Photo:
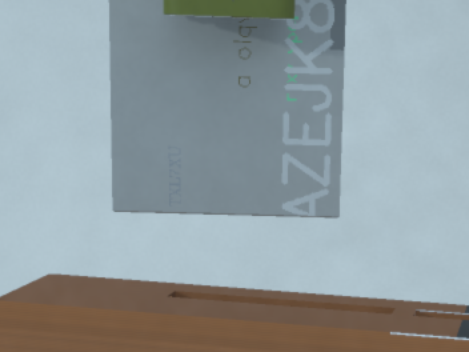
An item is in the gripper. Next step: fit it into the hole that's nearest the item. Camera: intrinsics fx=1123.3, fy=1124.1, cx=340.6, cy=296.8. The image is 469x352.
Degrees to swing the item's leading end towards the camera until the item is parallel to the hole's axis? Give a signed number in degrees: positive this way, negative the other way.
0
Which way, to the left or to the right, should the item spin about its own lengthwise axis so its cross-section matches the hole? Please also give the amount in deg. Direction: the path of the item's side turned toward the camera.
Left, 12 deg
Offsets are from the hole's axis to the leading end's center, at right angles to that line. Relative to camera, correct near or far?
Near
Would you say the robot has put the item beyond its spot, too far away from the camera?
Yes
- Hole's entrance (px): [280, 302]
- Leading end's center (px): [227, 213]
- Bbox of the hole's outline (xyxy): [166, 290, 395, 314]
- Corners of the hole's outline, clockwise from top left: [166, 296], [175, 290], [395, 307], [391, 314]
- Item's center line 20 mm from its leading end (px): [228, 20]
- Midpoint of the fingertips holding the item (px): [227, 17]
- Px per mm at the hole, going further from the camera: 2.2
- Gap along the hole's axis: 9.3 mm
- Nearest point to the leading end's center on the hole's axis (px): [282, 216]
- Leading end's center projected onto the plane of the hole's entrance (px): [226, 298]
